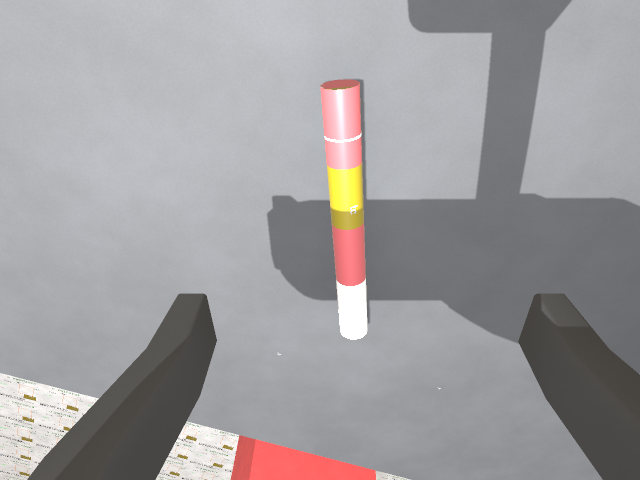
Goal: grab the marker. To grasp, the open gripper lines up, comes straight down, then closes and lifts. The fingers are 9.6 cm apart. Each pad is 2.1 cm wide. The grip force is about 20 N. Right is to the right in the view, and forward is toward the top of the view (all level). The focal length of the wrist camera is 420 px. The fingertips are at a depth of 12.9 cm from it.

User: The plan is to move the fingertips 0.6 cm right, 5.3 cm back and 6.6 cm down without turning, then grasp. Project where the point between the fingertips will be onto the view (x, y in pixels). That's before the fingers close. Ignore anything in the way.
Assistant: [362, 301]

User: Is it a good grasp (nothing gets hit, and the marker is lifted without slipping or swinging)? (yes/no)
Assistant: no

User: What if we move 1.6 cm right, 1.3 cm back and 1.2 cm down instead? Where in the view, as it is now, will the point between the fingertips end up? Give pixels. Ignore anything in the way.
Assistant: [408, 322]

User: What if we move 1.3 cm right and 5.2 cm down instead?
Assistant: [389, 228]

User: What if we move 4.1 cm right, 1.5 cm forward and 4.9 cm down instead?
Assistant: [467, 201]

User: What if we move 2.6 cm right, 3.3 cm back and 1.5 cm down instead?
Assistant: [428, 354]

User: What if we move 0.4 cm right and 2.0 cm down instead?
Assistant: [376, 279]

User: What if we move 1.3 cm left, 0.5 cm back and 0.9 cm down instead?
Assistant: [324, 308]

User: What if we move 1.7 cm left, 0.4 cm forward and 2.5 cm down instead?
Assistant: [315, 259]
